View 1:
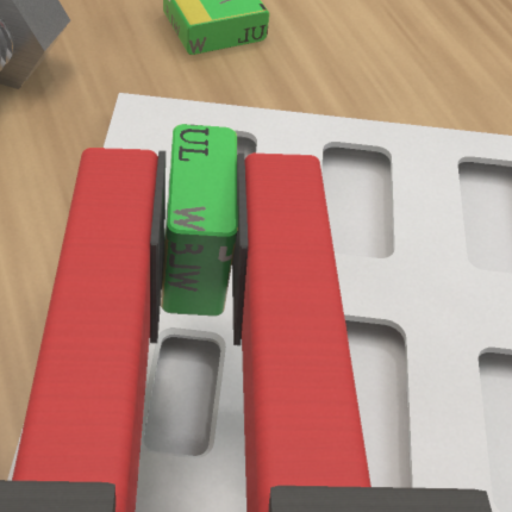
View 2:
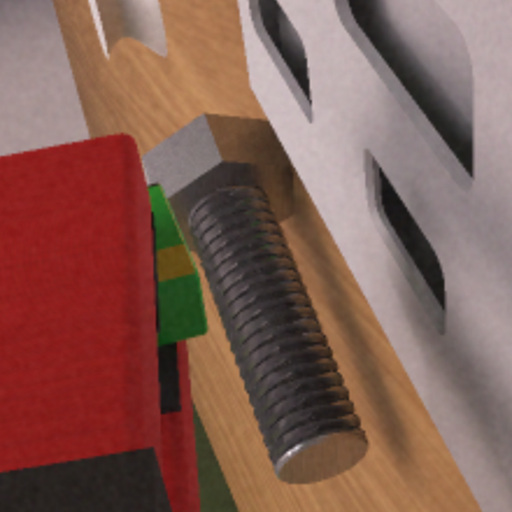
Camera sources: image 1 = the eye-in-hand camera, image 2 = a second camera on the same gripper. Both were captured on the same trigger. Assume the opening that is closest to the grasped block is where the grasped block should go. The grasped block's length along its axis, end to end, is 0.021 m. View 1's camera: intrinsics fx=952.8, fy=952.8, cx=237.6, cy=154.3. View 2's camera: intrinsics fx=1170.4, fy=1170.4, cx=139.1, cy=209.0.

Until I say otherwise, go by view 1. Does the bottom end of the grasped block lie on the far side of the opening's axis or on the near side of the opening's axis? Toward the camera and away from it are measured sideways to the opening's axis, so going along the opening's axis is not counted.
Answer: far side
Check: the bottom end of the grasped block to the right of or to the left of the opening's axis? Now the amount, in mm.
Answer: right, 0.8 mm
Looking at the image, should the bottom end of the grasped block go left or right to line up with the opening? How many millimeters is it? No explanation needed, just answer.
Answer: left, 0.8 mm
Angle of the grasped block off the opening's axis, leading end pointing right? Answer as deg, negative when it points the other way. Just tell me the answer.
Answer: -3
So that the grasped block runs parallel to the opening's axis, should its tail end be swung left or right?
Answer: left
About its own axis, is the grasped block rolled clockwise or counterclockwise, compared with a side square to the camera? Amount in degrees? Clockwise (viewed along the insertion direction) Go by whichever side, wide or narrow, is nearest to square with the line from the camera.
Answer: counterclockwise, 4°
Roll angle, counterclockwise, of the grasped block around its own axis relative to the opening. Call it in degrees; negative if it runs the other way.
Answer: 6
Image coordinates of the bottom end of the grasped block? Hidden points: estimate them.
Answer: (194, 259)
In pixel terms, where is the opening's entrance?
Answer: (183, 389)
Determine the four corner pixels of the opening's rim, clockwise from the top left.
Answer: (162, 330), (222, 337), (207, 454), (141, 447)
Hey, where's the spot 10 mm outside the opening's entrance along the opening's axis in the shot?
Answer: (185, 359)
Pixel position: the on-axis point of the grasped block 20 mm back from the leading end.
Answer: (203, 180)
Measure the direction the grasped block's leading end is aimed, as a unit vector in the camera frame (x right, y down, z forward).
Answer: [-0.11, 0.71, 0.69]
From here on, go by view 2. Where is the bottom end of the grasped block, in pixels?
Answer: (183, 254)
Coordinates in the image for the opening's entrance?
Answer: (402, 238)
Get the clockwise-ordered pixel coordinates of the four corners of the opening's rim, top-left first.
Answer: (365, 148), (441, 267), (443, 335), (370, 213)
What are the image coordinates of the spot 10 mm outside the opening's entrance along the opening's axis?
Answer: (330, 258)
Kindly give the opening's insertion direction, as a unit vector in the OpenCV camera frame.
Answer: [0.96, -0.27, 0.05]
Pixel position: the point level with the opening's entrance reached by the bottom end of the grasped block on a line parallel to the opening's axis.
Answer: (378, 199)
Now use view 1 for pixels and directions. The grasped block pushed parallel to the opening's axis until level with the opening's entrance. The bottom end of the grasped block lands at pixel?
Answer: (189, 350)
